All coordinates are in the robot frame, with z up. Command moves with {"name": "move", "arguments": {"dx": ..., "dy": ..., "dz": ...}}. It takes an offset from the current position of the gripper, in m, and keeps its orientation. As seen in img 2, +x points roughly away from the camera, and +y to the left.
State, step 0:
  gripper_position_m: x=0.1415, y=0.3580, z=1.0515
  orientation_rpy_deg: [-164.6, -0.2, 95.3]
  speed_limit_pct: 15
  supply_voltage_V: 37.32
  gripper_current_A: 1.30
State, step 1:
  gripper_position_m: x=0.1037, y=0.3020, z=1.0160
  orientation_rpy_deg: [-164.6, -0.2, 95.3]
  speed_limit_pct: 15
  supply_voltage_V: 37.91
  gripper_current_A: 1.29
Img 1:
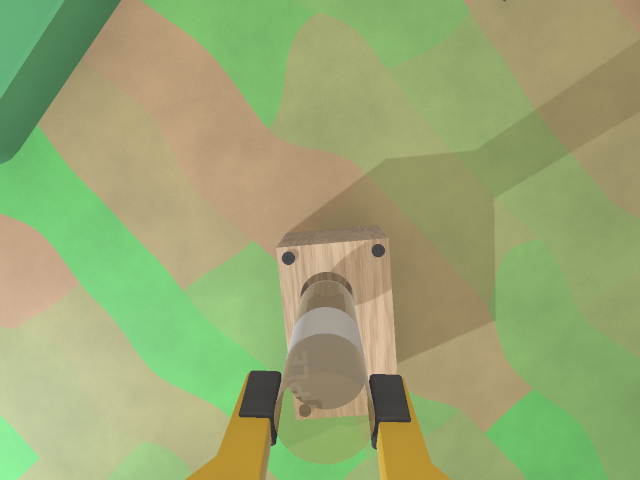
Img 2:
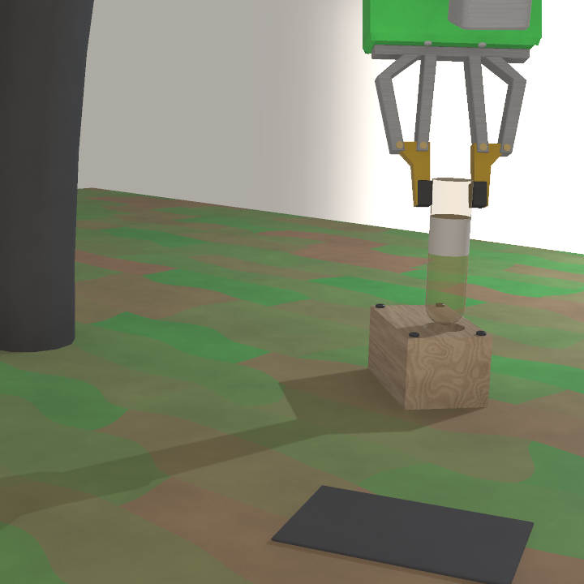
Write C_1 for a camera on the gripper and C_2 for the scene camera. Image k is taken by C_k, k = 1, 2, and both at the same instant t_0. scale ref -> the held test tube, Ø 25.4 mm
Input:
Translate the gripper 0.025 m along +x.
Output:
{"name": "move", "arguments": {"dx": 0.0250, "dy": 0.0000, "dz": 0.0000}}

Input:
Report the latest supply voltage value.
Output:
37.91 V

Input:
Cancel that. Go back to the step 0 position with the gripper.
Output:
{"name": "move", "arguments": {"dx": 0.0378, "dy": 0.0560, "dz": 0.0355}}
